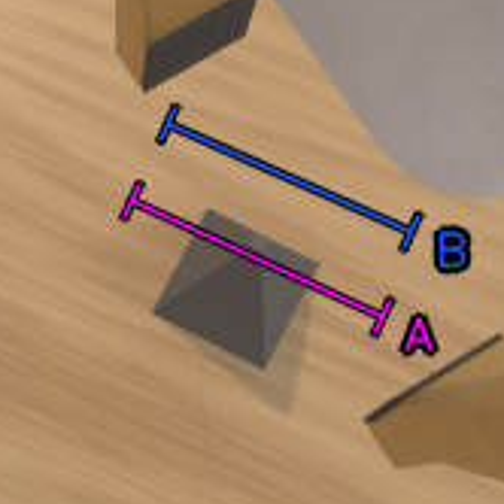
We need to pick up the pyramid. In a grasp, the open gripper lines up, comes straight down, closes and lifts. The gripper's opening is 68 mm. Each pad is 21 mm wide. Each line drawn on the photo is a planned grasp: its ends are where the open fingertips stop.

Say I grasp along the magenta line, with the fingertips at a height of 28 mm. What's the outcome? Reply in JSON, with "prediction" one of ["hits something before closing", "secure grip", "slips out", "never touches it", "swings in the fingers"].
{"prediction": "secure grip"}
